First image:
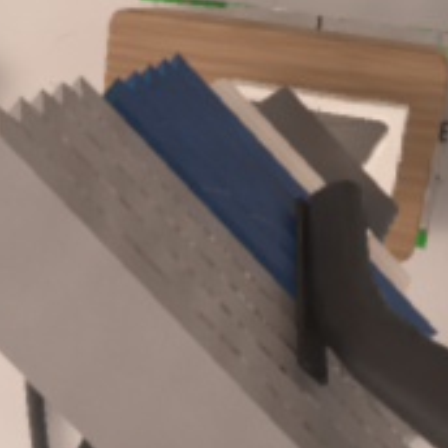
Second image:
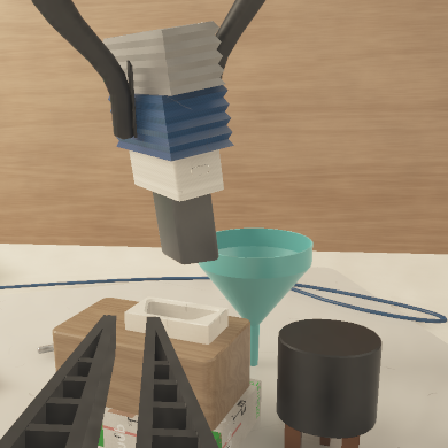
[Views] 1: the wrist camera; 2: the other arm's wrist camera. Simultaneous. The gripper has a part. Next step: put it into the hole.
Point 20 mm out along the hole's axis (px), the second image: (174, 264)

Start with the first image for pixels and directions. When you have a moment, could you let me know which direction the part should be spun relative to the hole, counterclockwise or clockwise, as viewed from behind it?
Counterclockwise

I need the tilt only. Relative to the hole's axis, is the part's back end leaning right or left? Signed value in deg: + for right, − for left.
-5
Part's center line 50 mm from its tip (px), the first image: (237, 263)
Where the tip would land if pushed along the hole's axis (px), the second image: (187, 311)

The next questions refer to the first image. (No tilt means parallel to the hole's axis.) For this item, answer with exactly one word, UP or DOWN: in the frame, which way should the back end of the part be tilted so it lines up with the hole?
UP

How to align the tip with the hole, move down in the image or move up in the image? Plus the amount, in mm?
Up, 0.8 mm
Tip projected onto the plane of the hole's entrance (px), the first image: (333, 150)
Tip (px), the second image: (186, 254)
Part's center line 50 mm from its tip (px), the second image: (168, 131)
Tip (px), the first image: (318, 170)
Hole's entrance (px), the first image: (307, 145)
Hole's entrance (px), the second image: (176, 309)

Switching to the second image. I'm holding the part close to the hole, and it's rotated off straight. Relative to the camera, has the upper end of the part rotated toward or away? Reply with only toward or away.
toward

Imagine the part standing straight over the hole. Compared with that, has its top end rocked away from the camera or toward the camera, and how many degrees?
Toward the camera, 3 degrees.
